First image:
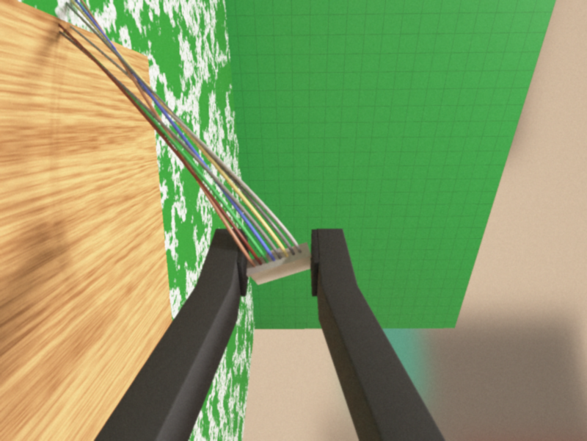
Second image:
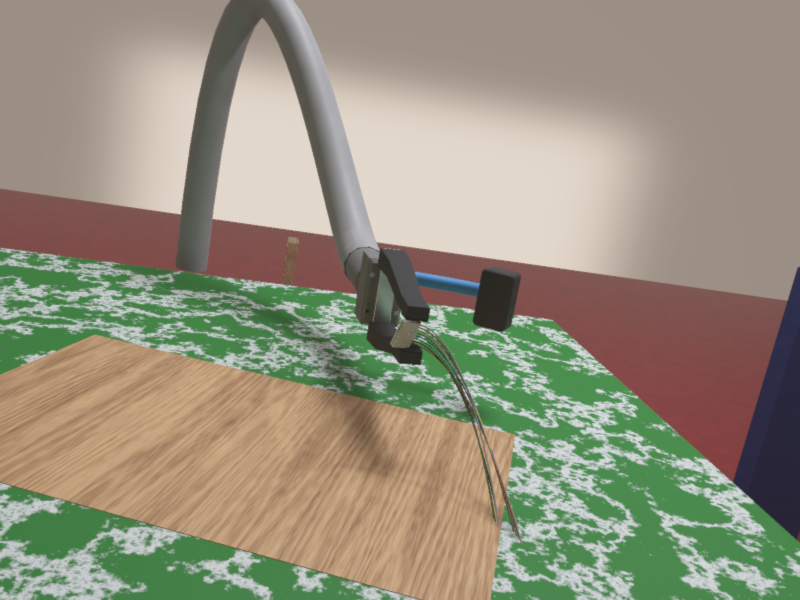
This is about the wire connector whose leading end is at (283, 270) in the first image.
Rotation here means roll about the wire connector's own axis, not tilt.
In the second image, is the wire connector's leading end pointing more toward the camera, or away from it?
toward
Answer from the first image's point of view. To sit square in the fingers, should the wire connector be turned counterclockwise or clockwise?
clockwise
